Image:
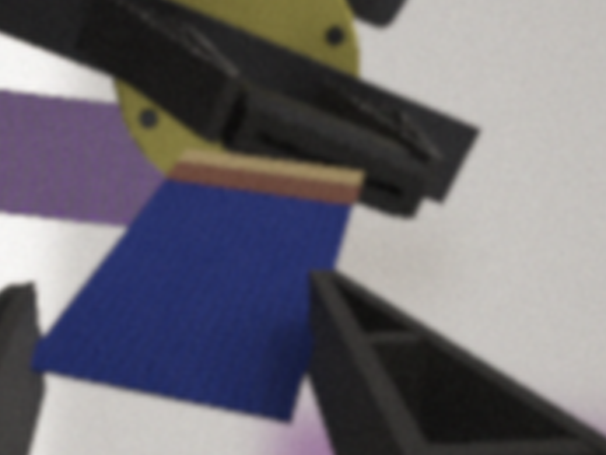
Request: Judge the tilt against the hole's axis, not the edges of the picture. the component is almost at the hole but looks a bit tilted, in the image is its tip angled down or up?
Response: its tip is angled up.
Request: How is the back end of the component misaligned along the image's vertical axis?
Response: Tilted down
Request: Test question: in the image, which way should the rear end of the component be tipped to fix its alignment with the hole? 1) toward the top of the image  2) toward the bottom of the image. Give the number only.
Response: 1
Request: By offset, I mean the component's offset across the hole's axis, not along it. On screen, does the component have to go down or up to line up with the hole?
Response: Down
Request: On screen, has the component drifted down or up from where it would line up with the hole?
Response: Up
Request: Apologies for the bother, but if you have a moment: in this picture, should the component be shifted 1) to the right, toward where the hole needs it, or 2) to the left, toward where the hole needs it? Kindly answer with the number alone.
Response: 1
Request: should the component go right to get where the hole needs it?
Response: yes
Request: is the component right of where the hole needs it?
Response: no
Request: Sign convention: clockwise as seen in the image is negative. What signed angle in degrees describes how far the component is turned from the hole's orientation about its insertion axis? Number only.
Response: 19
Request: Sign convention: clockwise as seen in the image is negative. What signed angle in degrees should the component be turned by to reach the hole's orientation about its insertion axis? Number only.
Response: -19
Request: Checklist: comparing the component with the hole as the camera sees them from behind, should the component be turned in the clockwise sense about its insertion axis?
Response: Yes
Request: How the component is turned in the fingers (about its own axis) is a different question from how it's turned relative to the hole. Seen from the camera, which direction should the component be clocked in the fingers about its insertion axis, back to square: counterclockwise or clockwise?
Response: counterclockwise
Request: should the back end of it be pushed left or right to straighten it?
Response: right
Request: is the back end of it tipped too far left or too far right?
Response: left
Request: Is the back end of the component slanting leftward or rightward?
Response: It slants leftward.
